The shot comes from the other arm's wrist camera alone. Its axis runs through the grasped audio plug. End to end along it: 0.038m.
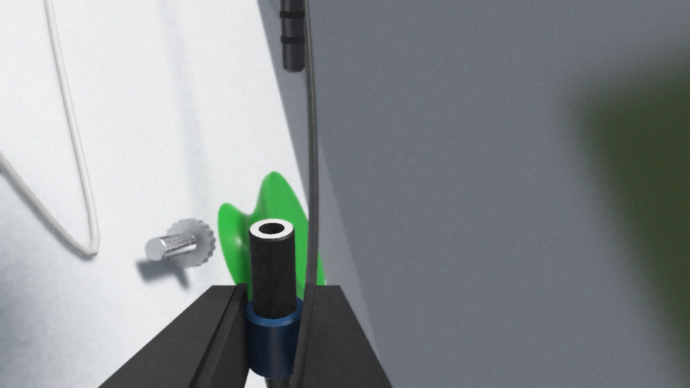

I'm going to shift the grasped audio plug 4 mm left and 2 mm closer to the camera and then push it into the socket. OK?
Yes. It's already straight, so go ahead.
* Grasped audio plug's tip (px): (293,70)
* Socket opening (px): (271,228)
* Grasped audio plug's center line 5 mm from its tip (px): (292,36)
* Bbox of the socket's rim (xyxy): [258, 222, 284, 234]
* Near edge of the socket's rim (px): (271,234)
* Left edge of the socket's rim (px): (258,229)
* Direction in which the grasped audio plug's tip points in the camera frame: [0.00, 0.92, 0.38]
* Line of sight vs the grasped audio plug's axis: 79°
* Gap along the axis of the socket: 25 mm
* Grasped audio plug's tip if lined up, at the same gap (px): (264,73)
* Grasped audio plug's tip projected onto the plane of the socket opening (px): (297,222)
